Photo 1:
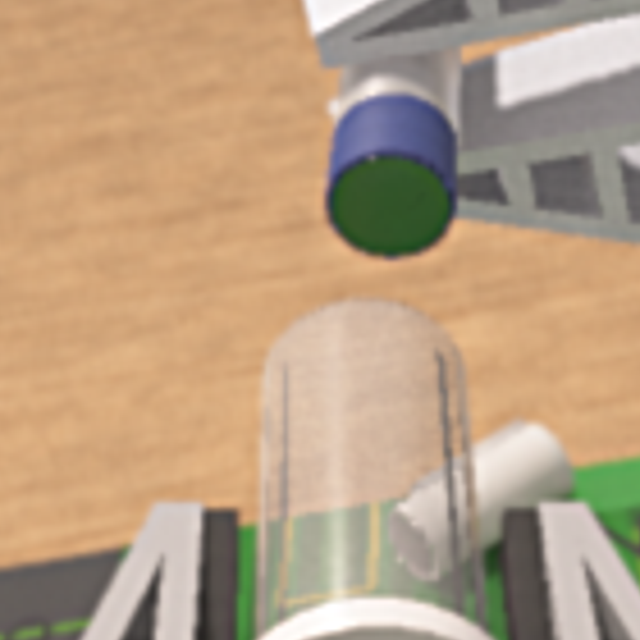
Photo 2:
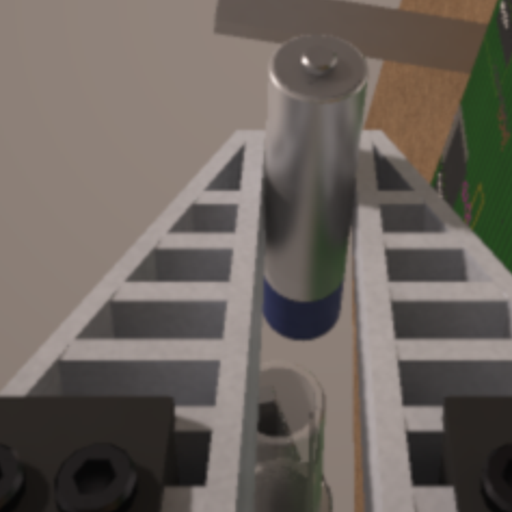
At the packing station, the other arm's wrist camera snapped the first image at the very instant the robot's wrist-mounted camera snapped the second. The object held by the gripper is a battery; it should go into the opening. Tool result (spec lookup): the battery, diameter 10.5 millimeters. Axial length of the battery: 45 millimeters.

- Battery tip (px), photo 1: (390, 207)
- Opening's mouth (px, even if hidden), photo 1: (364, 378)
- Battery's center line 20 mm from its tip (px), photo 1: (399, 79)
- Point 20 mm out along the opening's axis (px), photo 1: (359, 213)
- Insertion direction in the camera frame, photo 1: [0.02, 0.48, -0.88]
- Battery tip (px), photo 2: (301, 307)
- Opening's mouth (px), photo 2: (278, 401)
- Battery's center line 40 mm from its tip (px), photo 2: (316, 92)
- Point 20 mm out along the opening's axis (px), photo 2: (277, 317)
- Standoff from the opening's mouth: 24.8 mm
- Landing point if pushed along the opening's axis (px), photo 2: (299, 413)
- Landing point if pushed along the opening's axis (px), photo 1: (400, 408)

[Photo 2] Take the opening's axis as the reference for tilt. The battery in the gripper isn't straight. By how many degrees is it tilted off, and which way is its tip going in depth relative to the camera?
3.8°, tip away from the camera

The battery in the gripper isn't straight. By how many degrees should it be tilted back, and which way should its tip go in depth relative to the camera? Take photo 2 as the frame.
3.8°, tip toward the camera

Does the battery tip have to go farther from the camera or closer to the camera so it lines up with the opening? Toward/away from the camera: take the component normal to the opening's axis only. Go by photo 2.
Farther

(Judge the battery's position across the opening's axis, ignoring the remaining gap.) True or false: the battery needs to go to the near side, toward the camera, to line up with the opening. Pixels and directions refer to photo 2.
False

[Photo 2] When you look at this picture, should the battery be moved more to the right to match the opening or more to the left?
left

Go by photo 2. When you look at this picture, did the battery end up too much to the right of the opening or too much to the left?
right

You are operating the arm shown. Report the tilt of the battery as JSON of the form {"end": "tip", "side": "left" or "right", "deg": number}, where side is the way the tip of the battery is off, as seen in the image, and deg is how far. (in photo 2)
{"end": "tip", "side": "left", "deg": 1.7}

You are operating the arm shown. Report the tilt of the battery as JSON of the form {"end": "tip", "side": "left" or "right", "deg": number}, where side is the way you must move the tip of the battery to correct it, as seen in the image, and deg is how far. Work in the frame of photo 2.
{"end": "tip", "side": "right", "deg": 1.7}
